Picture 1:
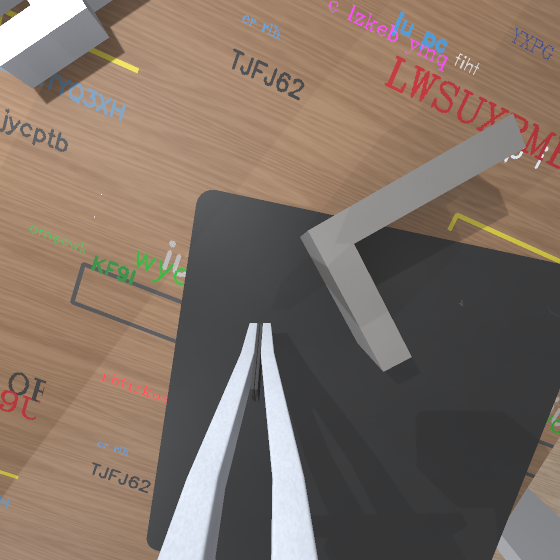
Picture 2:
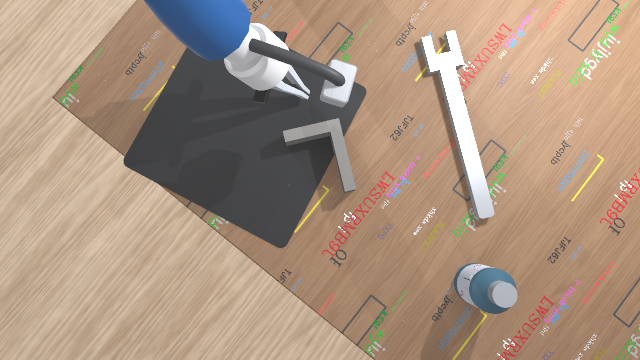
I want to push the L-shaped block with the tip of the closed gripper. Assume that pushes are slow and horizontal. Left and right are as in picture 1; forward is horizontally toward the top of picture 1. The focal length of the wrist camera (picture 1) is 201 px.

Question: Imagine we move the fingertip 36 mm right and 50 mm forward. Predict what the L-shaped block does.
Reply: It slides, and turns clockwise by about 10° (seen from above).

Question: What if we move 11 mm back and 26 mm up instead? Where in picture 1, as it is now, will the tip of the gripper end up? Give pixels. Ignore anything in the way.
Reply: (257, 376)

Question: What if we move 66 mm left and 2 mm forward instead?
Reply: (143, 326)
